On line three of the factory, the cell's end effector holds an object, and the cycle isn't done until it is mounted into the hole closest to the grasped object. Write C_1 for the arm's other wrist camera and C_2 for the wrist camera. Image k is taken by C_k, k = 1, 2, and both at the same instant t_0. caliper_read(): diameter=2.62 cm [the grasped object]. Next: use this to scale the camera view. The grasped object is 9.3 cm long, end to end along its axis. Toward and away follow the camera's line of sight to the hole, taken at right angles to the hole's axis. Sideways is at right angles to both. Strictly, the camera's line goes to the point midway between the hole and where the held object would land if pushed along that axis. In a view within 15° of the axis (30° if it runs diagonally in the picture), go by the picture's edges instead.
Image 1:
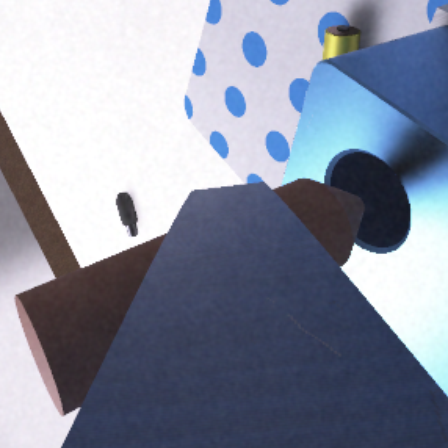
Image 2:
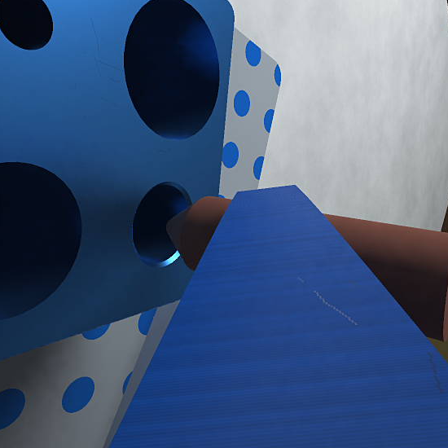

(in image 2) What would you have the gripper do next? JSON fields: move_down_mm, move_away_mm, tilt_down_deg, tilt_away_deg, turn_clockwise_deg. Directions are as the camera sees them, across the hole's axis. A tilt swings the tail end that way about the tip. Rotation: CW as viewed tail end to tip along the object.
{"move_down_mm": -0.2, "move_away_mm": -0.2, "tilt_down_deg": 0, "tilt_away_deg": 0, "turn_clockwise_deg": 0}
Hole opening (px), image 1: [364, 202]
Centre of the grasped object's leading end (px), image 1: [356, 204]
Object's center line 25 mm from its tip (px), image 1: [289, 236]
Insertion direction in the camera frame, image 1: [0.83, -0.32, 0.45]
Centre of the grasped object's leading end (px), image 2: [171, 226]
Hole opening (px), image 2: [165, 224]
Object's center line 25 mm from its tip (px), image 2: [227, 238]
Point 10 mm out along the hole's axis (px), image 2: [186, 229]
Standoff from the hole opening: 0.0030 m
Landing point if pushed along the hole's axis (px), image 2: [165, 225]
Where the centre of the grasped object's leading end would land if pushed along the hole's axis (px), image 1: [363, 201]
